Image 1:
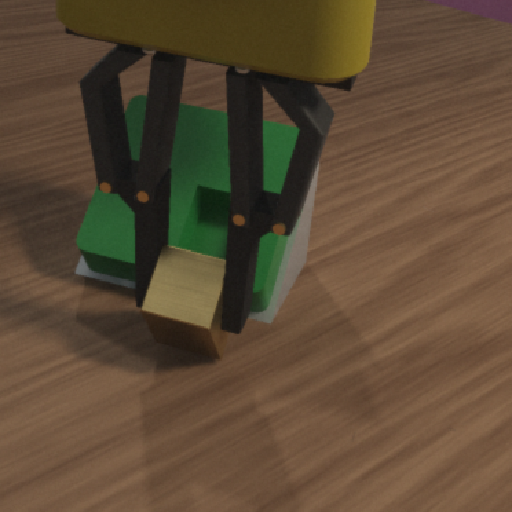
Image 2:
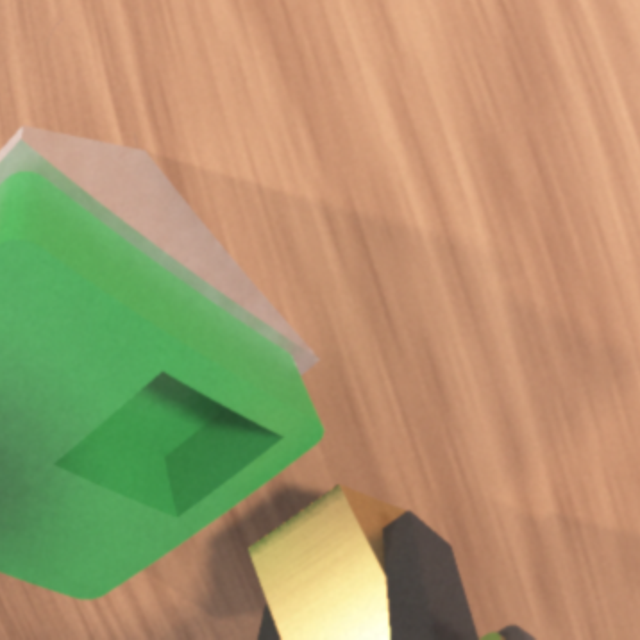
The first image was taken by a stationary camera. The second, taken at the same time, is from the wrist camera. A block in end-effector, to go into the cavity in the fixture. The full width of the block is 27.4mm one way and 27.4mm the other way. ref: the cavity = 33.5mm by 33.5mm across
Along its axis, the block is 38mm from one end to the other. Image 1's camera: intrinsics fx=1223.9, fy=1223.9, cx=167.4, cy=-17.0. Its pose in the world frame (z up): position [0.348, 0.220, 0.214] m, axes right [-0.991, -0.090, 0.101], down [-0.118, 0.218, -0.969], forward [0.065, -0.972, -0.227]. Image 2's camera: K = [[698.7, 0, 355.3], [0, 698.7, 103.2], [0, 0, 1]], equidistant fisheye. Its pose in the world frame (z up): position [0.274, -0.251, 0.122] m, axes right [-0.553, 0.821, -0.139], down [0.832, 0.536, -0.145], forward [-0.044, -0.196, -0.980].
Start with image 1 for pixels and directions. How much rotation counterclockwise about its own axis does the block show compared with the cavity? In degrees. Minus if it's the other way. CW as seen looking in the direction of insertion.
0
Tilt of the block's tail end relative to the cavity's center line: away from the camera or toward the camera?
toward
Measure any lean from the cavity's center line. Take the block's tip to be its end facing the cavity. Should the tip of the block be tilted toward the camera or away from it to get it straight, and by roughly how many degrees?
Toward the camera, 2°
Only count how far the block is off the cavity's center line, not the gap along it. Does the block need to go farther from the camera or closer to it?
Farther from the camera, by 38.9 mm.
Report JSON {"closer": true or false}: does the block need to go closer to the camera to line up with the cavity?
{"closer": false}
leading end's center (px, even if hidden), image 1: [198, 319]
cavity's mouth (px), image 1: [223, 227]
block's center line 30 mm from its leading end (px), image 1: [188, 293]
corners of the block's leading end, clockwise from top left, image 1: [178, 280], [239, 296], [220, 359], [158, 341]
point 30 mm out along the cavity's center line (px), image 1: [215, 196]
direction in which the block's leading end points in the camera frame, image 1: [0.16, 0.56, 0.82]
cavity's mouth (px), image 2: [170, 453]
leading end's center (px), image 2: [329, 528]
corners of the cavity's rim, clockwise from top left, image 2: [53, 464], [162, 370], [284, 437], [177, 517]
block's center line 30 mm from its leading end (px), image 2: [380, 636]
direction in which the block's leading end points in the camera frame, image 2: [-0.37, -0.40, 0.84]
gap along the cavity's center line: 7.2 mm
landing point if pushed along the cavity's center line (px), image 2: [319, 505]
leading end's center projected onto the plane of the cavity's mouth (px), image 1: [201, 325]
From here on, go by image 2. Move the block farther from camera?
No
